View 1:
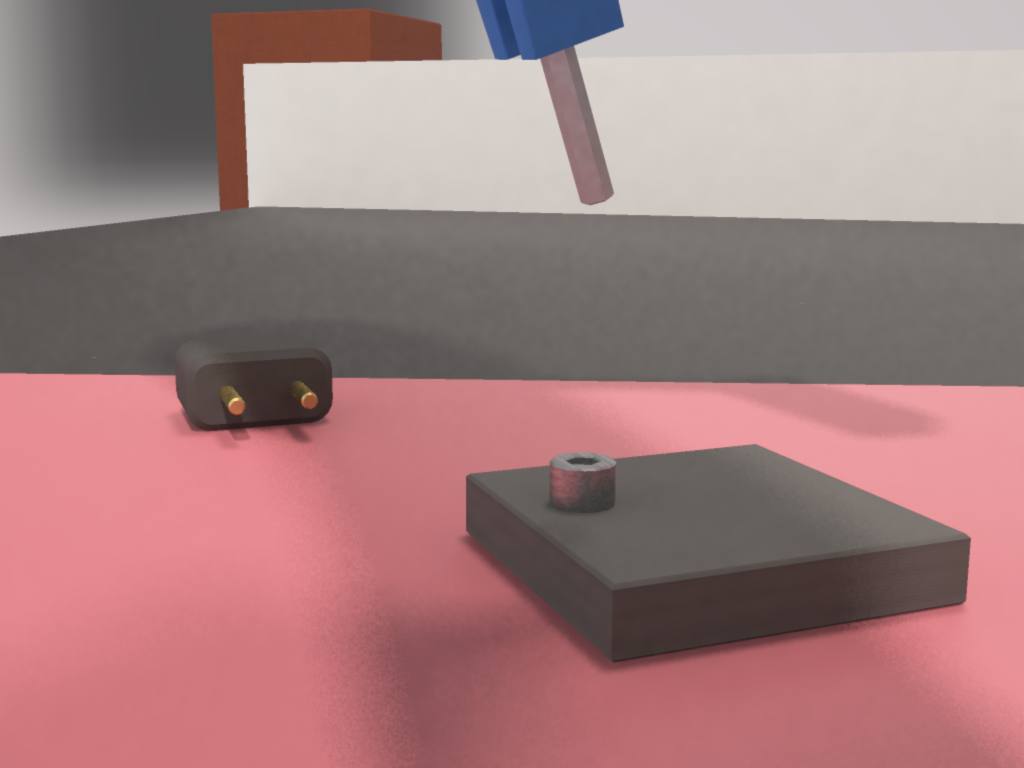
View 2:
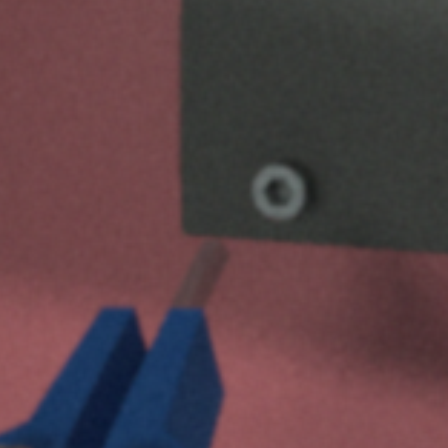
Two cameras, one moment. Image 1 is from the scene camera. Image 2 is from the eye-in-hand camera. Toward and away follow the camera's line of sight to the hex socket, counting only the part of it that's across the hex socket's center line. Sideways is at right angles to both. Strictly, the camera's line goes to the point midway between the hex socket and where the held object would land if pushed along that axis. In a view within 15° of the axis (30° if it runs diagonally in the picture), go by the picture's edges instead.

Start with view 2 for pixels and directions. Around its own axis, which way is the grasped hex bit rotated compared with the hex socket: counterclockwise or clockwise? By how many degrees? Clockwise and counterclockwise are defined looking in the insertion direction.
counterclockwise, 2°
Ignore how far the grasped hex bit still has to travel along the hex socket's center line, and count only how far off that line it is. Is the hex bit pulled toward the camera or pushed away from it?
pulled
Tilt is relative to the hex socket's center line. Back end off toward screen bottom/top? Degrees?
Toward screen bottom, 18°
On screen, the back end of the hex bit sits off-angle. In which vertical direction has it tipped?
Down
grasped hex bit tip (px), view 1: [597, 199]
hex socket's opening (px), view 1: [582, 460]
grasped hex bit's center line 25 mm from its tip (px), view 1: [558, 58]
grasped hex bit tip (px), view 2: [214, 251]
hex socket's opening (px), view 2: [278, 192]
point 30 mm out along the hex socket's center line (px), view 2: [226, 225]
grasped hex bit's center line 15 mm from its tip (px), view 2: [188, 305]
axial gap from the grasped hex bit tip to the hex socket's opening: 47.9 mm
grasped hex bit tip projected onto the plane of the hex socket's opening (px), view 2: [300, 194]
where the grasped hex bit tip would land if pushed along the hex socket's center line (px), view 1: [593, 467]
